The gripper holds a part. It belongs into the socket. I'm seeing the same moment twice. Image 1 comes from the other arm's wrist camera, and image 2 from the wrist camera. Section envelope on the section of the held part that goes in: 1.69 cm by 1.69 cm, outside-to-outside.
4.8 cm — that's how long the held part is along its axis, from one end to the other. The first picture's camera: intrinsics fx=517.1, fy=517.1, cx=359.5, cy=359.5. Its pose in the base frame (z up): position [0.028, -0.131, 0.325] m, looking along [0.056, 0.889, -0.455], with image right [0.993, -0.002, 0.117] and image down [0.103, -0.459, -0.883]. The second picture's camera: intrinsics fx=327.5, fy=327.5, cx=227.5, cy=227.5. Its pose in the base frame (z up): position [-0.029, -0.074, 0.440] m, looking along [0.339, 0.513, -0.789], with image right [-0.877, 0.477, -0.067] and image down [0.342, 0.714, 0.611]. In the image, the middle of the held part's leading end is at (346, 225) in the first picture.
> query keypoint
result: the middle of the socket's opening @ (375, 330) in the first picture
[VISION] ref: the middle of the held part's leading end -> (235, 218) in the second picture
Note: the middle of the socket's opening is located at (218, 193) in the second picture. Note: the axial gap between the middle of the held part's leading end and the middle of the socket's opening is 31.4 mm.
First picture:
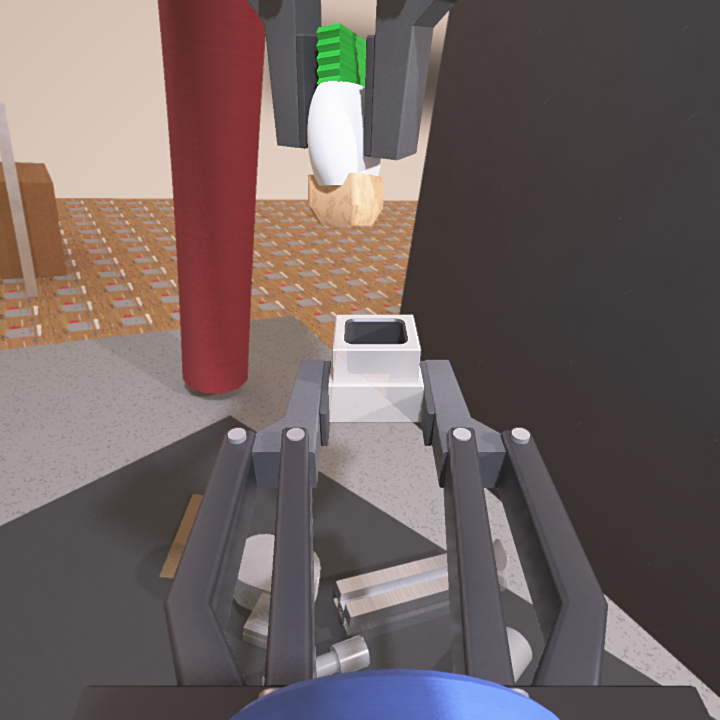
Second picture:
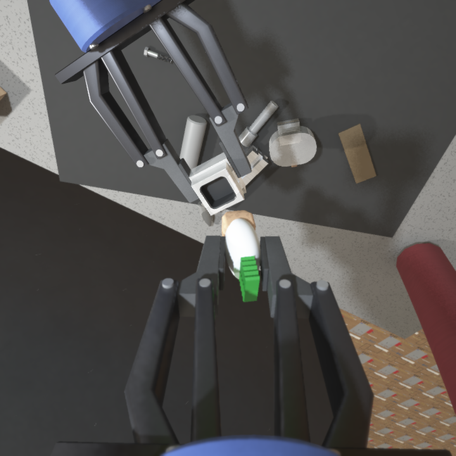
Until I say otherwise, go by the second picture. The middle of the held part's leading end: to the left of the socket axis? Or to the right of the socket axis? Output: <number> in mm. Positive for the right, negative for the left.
10

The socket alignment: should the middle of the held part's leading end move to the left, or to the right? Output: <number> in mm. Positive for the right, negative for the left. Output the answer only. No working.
-10

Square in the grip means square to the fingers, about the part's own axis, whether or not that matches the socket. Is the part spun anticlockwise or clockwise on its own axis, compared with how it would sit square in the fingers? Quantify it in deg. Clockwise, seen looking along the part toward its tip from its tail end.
Clockwise, 1°

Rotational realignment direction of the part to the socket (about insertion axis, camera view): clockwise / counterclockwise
counterclockwise

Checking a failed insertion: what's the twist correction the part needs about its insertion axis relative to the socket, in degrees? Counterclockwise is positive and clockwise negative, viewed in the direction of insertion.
28°

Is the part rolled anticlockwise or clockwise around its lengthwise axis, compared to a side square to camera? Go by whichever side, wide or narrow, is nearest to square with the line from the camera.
Clockwise

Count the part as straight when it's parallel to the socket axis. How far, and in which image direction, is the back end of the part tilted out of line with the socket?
6° to the right

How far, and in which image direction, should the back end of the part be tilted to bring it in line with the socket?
6° to the left

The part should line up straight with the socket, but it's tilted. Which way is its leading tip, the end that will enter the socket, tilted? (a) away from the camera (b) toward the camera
b

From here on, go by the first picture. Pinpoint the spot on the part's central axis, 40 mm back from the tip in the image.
(346, 71)

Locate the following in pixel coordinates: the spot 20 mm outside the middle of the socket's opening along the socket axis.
(376, 268)

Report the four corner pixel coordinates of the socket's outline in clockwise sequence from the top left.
(347, 319), (402, 319), (406, 343), (346, 343)

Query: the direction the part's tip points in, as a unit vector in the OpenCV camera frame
[-0.01, 0.97, 0.25]

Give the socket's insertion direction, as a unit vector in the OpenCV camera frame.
[0.00, 0.88, 0.48]

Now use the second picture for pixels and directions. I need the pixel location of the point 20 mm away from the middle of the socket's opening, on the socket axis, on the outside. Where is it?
(218, 208)

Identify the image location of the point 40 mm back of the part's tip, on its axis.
(248, 276)

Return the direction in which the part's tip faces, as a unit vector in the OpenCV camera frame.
[-0.14, -0.71, 0.69]

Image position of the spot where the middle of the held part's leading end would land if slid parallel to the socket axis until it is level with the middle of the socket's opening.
(233, 192)

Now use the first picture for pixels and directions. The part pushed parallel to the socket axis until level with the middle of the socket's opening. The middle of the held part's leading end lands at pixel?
(347, 324)
